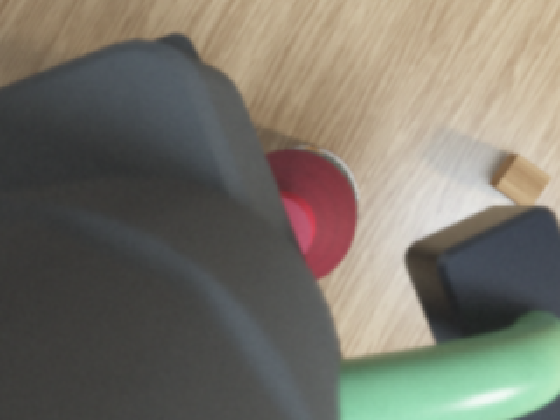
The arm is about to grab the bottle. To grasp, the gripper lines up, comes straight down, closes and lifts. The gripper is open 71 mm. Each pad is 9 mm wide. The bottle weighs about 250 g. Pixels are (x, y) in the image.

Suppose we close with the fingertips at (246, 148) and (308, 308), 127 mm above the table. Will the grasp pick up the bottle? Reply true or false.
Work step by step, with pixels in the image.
Way in: clear.
The fingers overlap it by 21 mm from their tips.
Width at the pads: 27 mm
Once gripped, the pads press on it head-on.
Weight: about 250 g
Center of mass: (297, 207), 2 mm horizontally from the middle of where it's gripped
The pads can hold that.
Answer: true
